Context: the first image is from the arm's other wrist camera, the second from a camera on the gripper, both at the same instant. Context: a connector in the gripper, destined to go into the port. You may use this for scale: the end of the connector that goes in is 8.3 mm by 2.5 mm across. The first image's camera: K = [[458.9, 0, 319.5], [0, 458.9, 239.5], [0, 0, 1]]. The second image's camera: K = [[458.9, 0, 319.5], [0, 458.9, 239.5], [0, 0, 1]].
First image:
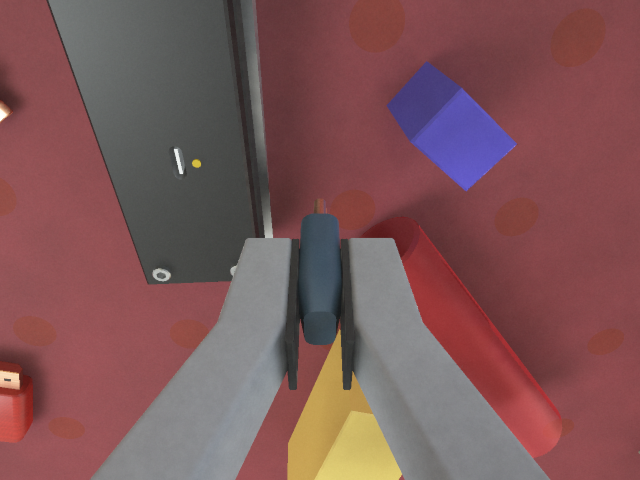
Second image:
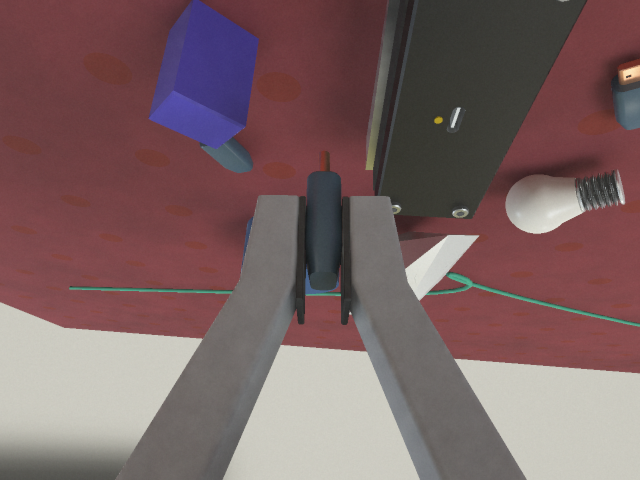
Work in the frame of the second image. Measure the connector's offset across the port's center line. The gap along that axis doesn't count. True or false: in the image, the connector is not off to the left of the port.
False
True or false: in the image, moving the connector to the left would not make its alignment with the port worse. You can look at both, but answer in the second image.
False
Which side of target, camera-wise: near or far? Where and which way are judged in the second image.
Near.
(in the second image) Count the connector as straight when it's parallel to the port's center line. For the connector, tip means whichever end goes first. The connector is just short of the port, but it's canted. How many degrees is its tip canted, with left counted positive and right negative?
+3°
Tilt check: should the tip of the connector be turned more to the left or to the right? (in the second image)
right
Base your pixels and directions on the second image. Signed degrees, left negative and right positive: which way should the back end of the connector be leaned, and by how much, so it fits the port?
-3°
